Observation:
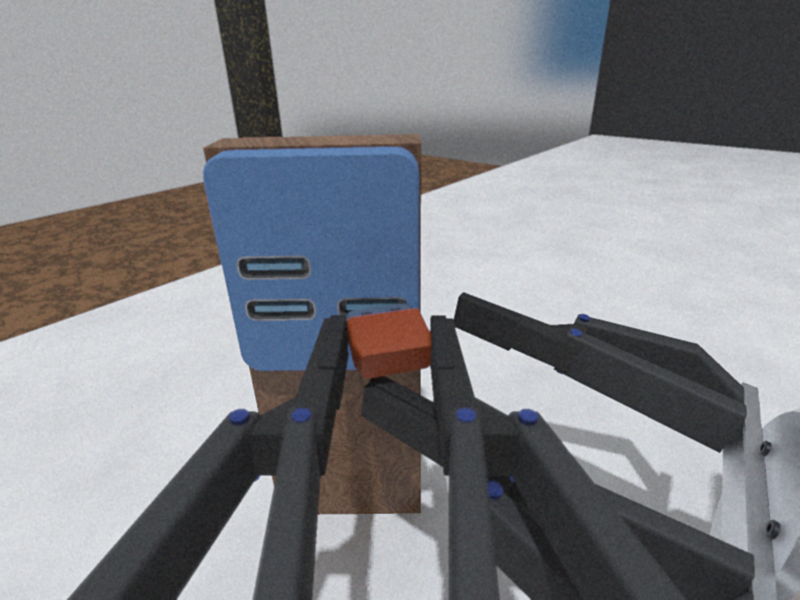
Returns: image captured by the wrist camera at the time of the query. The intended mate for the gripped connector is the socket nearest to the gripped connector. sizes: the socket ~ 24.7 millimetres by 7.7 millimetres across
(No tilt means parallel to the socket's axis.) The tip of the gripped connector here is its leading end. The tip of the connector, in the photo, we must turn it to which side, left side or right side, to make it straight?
right
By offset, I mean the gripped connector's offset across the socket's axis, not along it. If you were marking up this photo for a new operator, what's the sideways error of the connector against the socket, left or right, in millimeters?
Right, 3 mm
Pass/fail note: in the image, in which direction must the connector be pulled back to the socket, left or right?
Left
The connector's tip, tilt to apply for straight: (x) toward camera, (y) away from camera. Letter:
y
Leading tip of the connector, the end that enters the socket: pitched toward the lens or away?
Toward the lens
